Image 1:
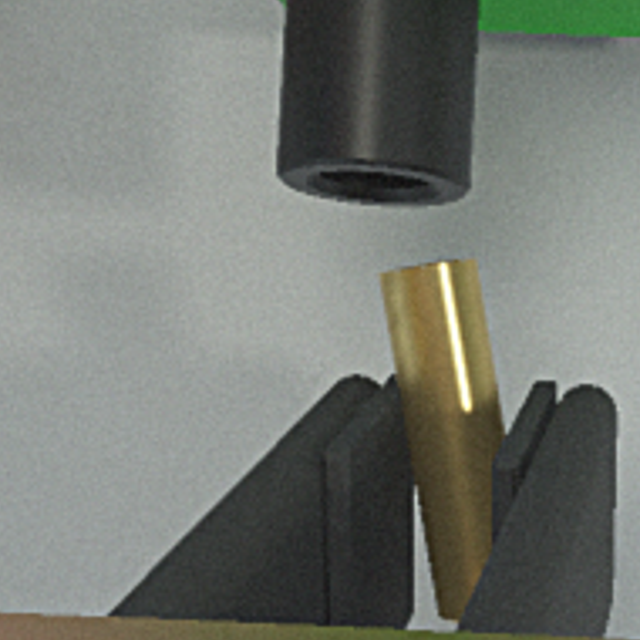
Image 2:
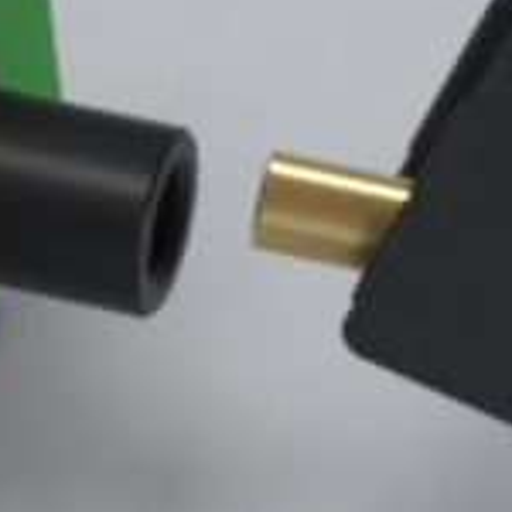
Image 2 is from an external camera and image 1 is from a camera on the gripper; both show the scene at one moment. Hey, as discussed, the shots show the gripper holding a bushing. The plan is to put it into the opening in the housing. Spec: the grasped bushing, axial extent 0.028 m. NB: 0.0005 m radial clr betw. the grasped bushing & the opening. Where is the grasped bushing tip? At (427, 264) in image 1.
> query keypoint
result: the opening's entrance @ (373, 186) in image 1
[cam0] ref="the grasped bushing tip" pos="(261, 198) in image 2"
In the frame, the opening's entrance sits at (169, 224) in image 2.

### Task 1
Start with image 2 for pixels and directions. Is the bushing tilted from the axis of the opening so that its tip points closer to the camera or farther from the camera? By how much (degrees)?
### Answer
Closer, 18°

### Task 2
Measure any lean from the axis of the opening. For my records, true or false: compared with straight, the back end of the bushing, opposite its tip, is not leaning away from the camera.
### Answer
False

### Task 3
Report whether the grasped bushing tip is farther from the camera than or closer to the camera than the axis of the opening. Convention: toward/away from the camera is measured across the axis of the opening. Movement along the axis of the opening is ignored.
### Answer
Farther

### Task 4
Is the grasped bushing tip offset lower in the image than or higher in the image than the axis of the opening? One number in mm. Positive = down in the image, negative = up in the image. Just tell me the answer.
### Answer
-3.4

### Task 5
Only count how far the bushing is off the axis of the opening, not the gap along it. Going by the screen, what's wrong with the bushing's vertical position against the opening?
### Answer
It's high
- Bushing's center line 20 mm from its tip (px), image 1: (469, 512)
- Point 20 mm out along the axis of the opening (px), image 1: (360, 439)
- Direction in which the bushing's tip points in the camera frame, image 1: [-0.14, -0.97, -0.19]
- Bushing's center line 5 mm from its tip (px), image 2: (323, 212)
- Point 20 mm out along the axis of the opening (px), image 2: (419, 278)
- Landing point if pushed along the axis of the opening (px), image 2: (188, 182)
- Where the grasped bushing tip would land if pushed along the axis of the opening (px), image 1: (431, 189)

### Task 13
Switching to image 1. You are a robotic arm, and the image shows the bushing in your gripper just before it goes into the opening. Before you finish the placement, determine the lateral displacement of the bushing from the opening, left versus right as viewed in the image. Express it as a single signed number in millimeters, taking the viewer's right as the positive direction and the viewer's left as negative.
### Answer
+4.5 mm
